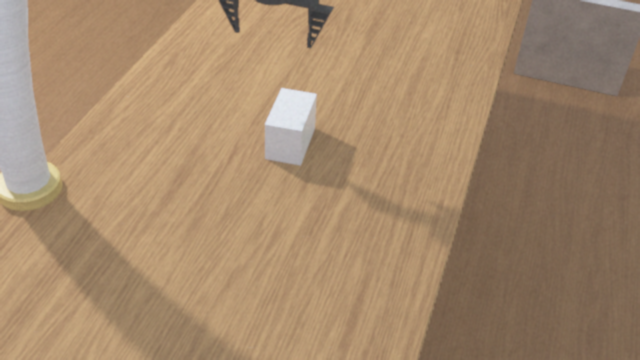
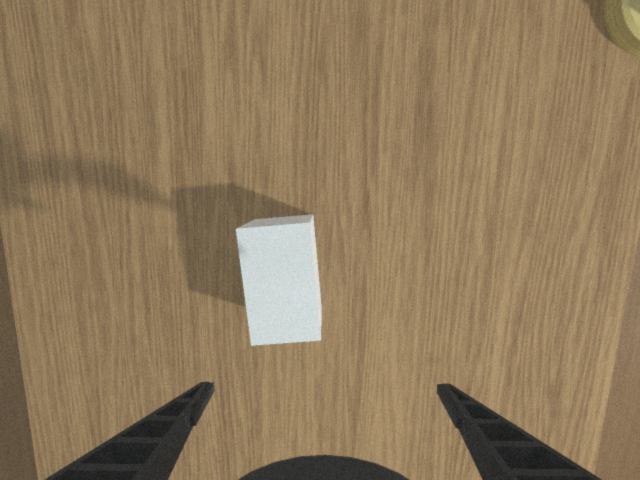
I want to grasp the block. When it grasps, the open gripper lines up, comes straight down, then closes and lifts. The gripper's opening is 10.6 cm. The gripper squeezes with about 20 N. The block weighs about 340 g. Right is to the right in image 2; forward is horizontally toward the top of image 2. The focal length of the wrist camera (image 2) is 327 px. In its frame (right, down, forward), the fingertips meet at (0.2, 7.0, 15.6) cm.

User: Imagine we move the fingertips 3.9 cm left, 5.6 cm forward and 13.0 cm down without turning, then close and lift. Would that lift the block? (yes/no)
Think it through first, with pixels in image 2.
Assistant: Open fingertips: (216, 231) and (342, 231)
Their height above the table: 4.3 cm
Way in: clear.
The fingers overlap it by 2.5 cm from their tips.
Width at the pads: 5.6 cm
Once gripped, the pads press on it about 5° from head-on.
Weight: about 340 g
Center of mass: (284, 274), 4.0 cm horizontally from the middle of where it's gripped
The pads can hold that.
Answer: yes

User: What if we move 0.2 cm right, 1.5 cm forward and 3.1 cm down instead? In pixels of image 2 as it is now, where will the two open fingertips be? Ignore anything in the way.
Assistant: (235, 328) and (423, 329)

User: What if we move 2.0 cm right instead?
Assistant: (255, 386) and (478, 388)

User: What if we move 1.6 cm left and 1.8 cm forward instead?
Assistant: (179, 352) and (405, 353)

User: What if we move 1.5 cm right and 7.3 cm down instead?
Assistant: (270, 323) and (423, 323)
